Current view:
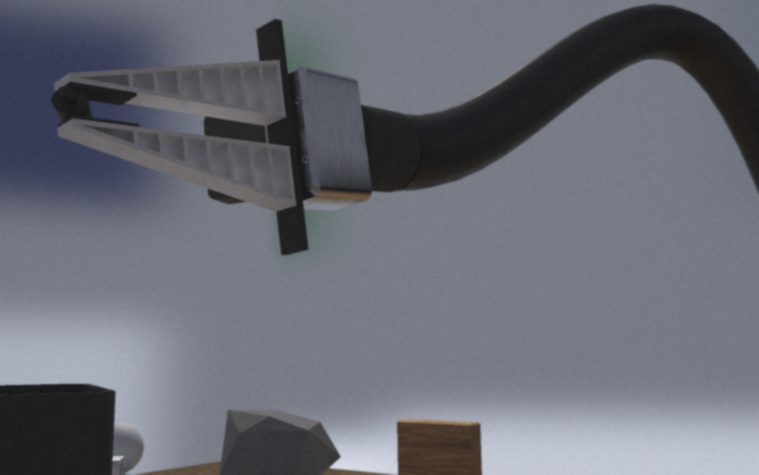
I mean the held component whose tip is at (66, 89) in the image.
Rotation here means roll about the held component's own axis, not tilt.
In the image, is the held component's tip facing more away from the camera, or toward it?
toward
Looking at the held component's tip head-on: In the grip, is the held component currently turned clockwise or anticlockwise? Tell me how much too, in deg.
clockwise, 16°
